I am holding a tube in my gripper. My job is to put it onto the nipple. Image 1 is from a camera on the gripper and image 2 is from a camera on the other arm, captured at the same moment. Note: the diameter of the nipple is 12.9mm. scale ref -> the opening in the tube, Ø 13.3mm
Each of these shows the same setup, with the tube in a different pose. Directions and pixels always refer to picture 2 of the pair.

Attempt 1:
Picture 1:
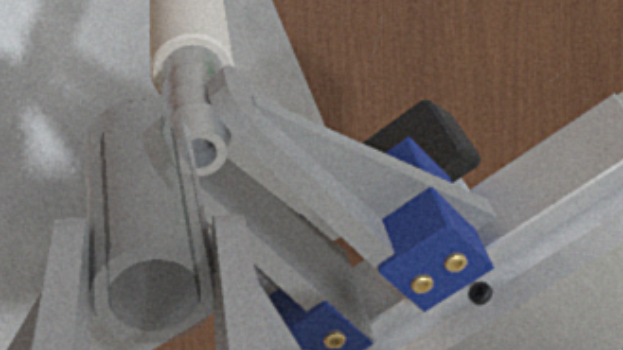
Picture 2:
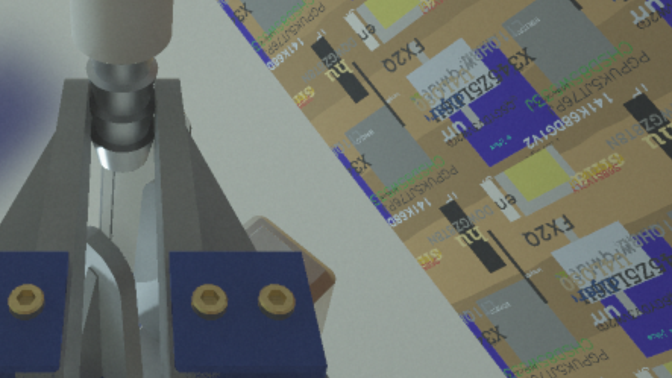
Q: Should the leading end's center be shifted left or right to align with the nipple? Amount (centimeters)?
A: 0.49 cm left
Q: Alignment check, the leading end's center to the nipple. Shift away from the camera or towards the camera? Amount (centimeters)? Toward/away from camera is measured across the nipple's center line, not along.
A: 1.08 cm towards
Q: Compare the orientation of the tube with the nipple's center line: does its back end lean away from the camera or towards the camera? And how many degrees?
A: 2.4° towards
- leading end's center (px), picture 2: (147,125)
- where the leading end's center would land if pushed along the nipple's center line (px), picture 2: (147,112)

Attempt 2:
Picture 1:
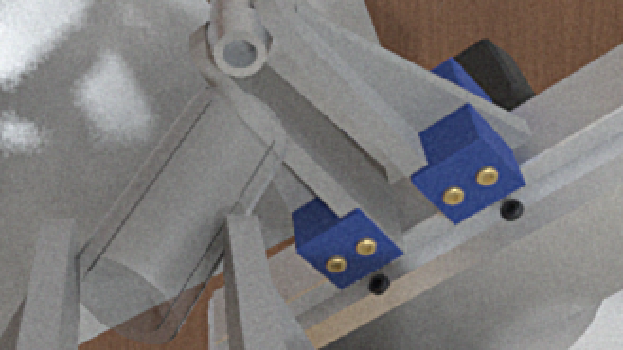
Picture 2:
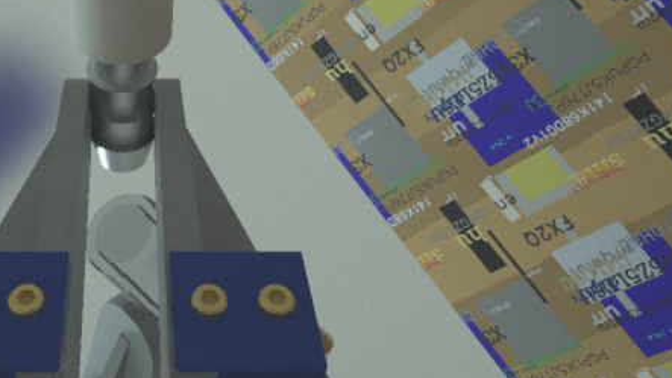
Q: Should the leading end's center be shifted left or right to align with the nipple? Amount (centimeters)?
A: 0.01 cm right
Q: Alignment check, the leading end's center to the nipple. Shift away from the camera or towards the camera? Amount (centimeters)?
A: 0.01 cm towards
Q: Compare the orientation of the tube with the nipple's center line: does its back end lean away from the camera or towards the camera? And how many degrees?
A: 8.9° away
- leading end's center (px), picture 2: (123,232)
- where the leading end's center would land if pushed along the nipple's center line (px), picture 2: (122,152)

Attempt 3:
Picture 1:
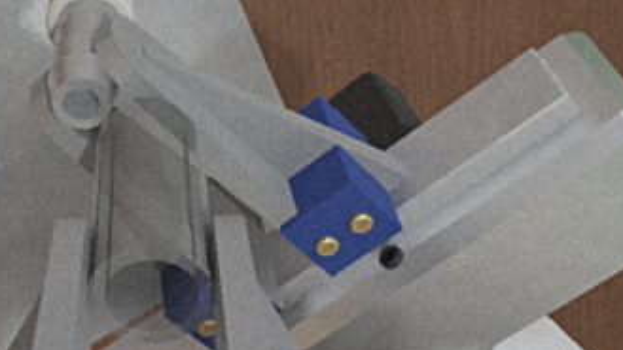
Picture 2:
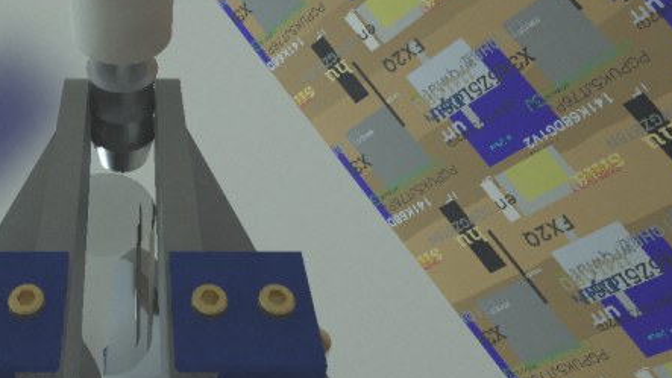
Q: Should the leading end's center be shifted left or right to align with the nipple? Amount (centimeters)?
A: 0.35 cm right
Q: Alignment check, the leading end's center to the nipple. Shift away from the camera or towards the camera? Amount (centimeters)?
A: 1.37 cm away
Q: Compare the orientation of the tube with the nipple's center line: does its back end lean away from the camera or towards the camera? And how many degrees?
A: 0.0°
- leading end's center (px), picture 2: (105,211)
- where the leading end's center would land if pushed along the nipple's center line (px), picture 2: (105,210)

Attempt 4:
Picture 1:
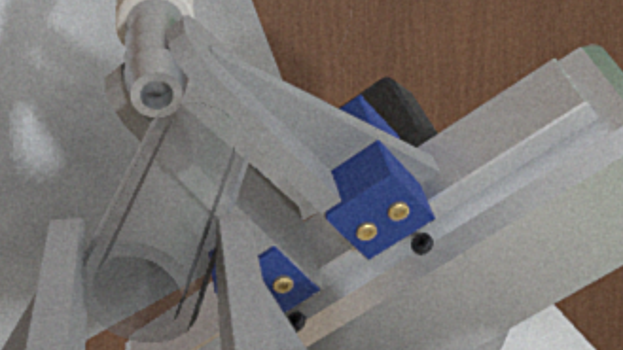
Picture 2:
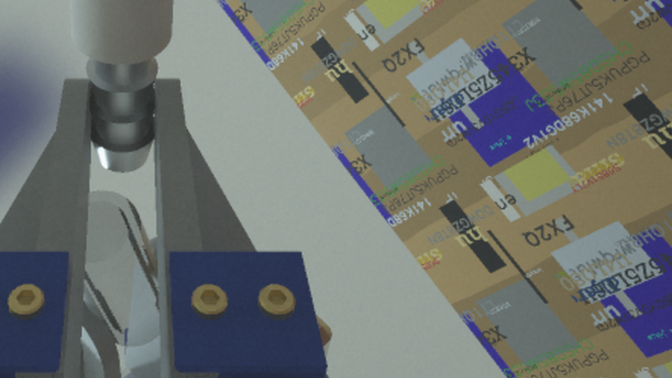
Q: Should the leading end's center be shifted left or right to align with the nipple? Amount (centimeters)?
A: 0.56 cm right
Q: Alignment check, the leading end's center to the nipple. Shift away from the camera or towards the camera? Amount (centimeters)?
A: 0.42 cm away
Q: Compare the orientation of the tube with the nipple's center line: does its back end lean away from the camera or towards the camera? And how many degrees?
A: 10.0° away
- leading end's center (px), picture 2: (96,231)
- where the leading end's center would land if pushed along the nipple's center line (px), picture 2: (94,170)

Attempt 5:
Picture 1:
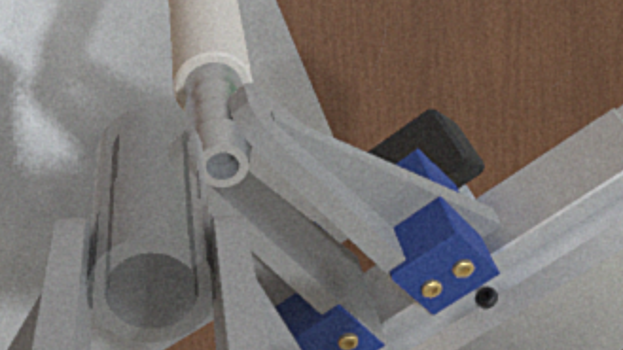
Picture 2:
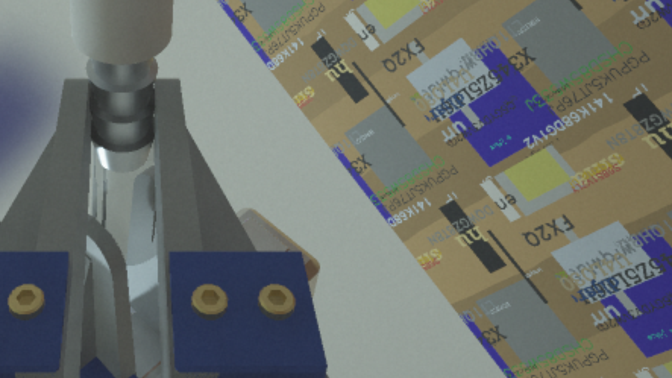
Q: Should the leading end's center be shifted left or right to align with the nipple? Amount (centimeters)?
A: 0.27 cm left
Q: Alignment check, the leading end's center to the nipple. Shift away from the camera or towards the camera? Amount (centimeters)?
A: 1.77 cm towards
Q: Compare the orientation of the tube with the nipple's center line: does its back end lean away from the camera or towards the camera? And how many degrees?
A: 2.9° away
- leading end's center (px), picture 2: (135,128)
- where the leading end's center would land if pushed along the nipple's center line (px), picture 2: (135,89)

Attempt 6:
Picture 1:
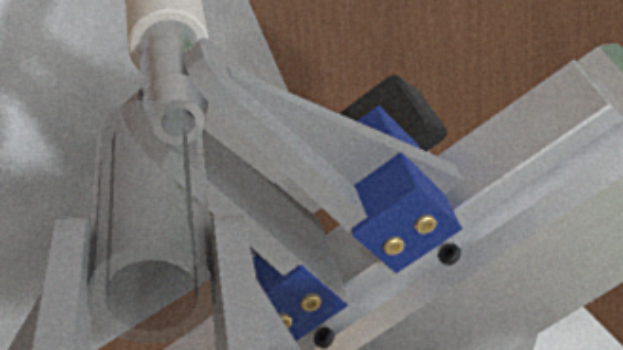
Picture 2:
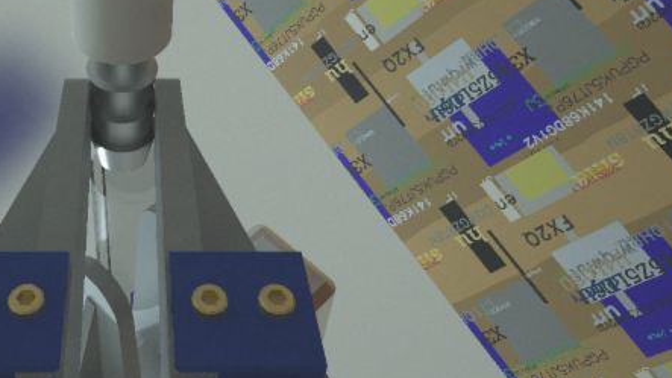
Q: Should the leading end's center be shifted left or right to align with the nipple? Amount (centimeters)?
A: 0.21 cm left
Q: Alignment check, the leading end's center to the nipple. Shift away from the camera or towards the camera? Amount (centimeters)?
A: 0.62 cm towards
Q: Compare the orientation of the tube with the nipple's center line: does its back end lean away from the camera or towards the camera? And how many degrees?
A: 1.9° away
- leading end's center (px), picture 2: (133,167)
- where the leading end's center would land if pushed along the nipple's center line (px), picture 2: (133,128)
